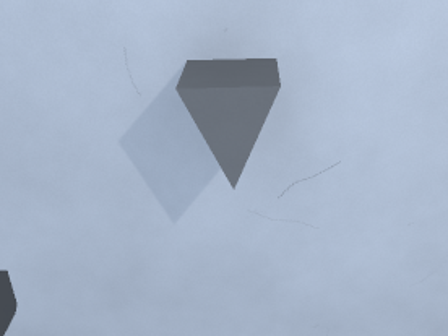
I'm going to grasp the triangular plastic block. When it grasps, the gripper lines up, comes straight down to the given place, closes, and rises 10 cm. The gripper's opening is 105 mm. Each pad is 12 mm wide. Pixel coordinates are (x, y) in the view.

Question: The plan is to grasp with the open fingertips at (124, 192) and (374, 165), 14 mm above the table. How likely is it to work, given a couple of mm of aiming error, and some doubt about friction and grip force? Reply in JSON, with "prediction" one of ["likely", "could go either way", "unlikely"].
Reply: {"prediction": "could go either way"}
